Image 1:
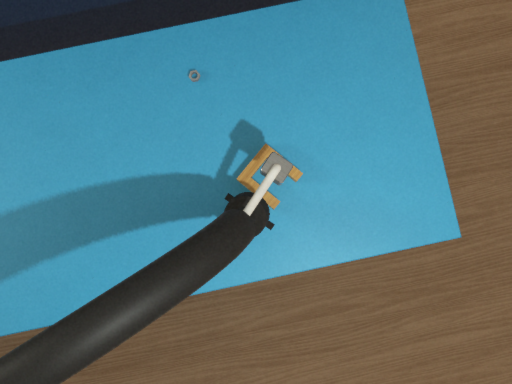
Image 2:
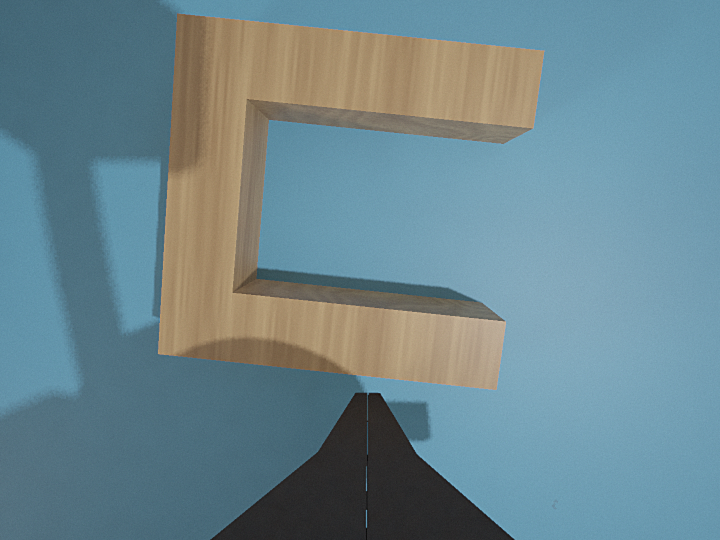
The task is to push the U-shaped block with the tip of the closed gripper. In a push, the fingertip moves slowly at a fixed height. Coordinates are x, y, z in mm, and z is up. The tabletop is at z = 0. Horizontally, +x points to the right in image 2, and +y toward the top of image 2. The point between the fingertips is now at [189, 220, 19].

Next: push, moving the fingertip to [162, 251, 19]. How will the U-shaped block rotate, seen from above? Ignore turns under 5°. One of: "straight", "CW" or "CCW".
CW

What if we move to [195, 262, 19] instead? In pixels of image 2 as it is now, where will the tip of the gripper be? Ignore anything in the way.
[388, 264]
